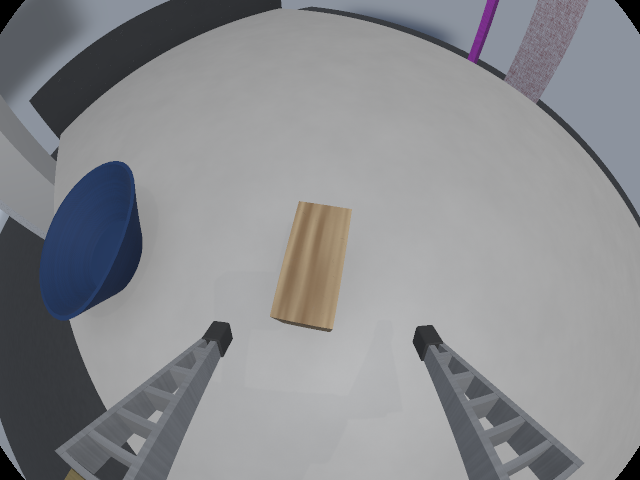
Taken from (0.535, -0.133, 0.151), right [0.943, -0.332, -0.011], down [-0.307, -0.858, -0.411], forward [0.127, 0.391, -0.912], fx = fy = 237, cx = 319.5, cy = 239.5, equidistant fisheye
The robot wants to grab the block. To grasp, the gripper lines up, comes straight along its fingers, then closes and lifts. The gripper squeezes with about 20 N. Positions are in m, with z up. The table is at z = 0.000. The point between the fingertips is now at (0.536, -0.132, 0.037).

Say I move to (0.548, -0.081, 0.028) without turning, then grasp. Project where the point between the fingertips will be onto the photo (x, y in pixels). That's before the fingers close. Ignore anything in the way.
(312, 244)

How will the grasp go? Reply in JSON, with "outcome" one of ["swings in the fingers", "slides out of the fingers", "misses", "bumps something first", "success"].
{"outcome": "success"}
